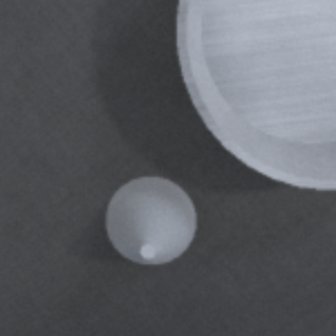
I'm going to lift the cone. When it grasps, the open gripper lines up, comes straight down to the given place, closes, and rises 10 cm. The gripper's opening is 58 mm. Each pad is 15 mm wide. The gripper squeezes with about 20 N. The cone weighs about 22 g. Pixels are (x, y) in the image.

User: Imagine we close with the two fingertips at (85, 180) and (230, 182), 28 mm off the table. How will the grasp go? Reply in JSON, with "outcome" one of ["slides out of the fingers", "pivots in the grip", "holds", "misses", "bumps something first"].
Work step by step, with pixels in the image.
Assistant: Way in: clear.
Between the pads: nothing. They close 6 mm to the side of it.
Answer: {"outcome": "misses"}
